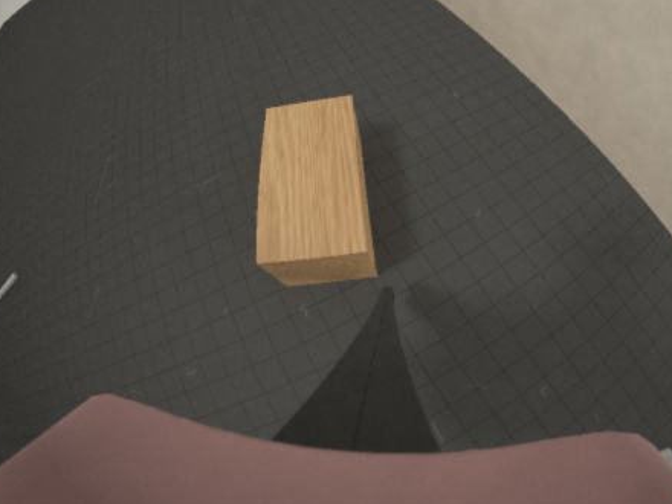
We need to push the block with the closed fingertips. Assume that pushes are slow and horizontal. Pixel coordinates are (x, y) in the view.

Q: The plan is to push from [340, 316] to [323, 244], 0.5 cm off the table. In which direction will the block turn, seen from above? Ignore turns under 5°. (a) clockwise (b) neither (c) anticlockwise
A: b
